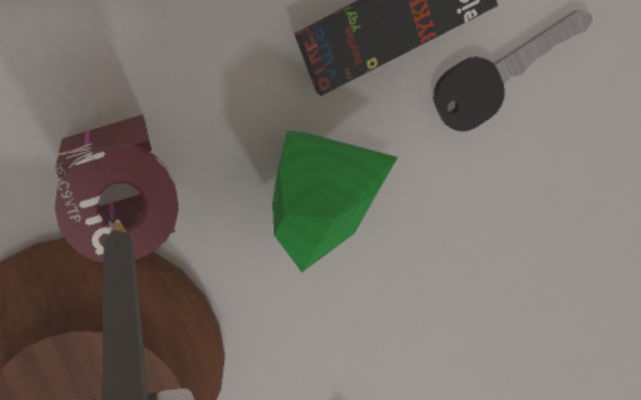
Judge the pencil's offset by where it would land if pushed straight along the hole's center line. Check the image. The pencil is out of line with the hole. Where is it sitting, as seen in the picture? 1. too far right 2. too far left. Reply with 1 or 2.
2
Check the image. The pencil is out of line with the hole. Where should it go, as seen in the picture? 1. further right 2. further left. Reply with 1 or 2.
1
